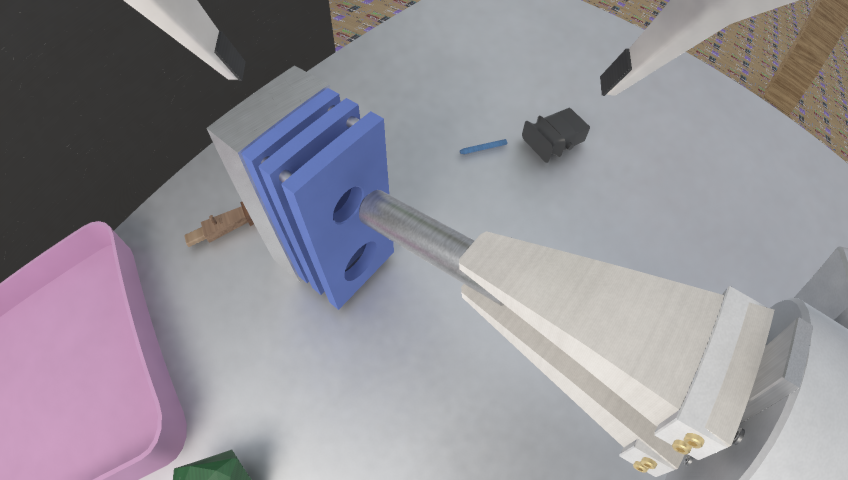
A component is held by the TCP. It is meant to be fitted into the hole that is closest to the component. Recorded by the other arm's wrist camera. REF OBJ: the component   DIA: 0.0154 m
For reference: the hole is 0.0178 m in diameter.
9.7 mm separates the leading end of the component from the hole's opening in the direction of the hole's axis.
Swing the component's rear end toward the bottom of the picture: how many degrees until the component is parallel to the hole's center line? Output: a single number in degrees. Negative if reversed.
4
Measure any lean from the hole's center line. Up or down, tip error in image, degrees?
Down 4°
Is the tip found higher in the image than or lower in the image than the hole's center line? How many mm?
higher, 5 mm
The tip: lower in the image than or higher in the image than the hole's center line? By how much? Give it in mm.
higher, 5 mm
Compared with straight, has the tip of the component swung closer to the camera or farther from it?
farther
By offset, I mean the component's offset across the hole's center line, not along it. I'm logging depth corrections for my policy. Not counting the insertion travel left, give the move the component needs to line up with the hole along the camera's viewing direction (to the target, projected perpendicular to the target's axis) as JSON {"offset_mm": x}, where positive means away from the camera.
{"offset_mm": 4}
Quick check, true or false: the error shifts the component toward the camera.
True
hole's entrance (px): x=348, y=205
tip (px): x=369, y=205
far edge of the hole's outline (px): x=356, y=210
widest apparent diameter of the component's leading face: 28 px
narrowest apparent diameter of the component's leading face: 16 px
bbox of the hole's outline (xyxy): [334, 187, 363, 223]
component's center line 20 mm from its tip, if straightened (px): x=406, y=231
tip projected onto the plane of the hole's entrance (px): x=352, y=193
